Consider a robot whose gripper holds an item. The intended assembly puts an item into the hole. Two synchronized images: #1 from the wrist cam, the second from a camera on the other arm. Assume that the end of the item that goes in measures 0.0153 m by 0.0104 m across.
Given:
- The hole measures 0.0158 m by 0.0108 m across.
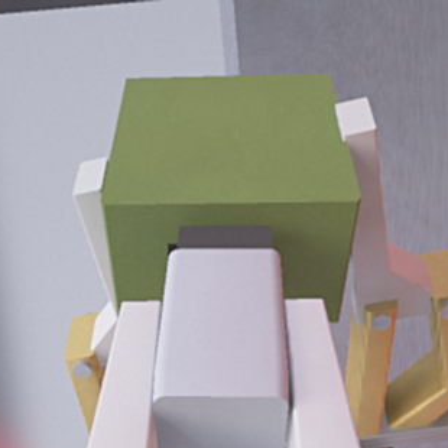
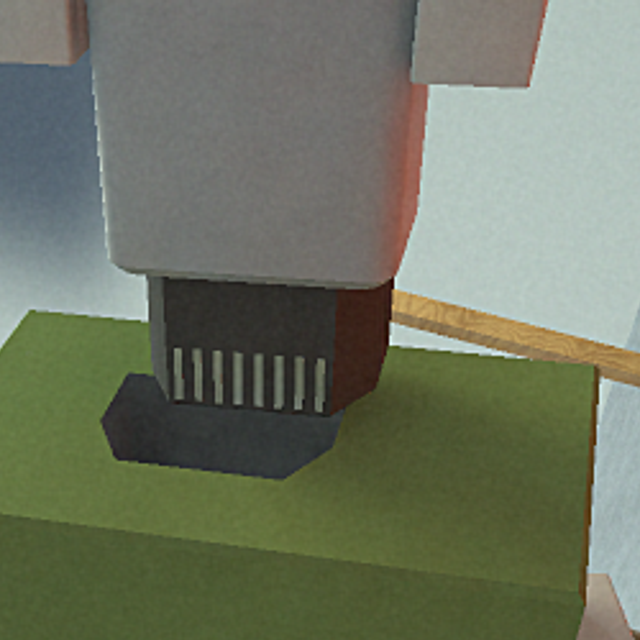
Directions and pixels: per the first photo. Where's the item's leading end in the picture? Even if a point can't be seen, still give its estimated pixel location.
[225, 251]

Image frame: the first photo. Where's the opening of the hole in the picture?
[212, 268]

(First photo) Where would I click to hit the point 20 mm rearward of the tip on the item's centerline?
[223, 325]

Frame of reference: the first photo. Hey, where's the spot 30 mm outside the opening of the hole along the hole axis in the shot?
[211, 389]

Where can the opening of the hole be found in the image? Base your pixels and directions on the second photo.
[218, 425]

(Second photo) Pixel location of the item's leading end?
[264, 375]

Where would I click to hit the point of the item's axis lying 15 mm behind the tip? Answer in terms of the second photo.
[266, 134]

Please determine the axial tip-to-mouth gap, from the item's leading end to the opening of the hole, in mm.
1.4

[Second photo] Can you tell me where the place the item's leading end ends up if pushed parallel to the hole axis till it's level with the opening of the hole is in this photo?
[264, 393]

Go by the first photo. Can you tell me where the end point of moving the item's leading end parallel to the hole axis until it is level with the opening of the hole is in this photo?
[225, 247]

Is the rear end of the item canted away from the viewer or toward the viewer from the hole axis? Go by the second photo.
Away

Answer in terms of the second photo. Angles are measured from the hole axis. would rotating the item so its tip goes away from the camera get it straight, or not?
yes

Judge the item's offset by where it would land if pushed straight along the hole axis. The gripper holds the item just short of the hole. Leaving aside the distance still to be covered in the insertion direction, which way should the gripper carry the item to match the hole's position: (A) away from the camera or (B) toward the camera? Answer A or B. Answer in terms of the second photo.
B
